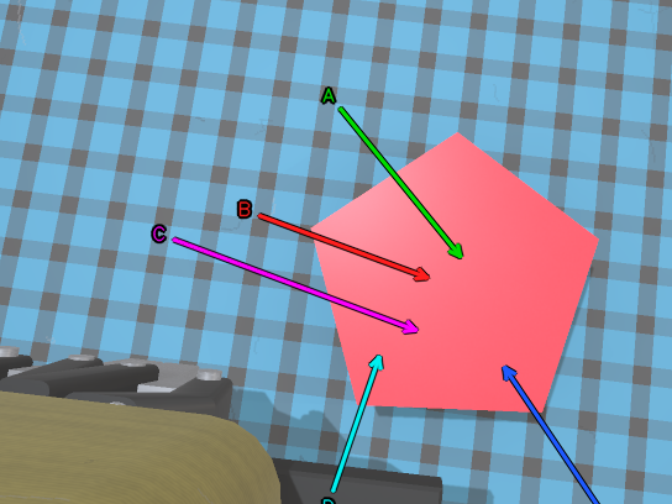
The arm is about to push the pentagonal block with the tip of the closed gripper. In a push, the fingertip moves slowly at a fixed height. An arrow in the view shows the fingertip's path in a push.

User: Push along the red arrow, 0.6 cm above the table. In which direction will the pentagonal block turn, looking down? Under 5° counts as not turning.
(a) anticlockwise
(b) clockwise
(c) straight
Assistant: c
